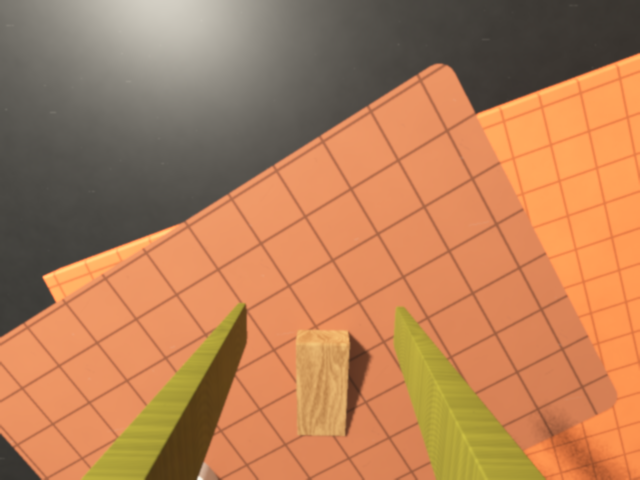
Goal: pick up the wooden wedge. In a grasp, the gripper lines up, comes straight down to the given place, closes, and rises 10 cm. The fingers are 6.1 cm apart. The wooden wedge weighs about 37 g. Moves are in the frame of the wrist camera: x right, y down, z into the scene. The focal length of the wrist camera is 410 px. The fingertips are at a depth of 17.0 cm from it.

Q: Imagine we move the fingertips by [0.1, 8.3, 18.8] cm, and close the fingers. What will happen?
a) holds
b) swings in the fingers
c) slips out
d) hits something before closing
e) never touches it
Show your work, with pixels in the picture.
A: Open fingertips: [286, 373] and [356, 375]
Their height above the table: 0.8 cm
Way in: clear.
The fingers overlap it by 1.1 cm from their tips.
Width at the pads: 4.3 cm
Once gripped, the pads press on it head-on.
Weight: about 37 g
Center of mass: [322, 374], 0.0 cm horizontally from the middle of where it's gripped
The pads can hold that.
Answer: a
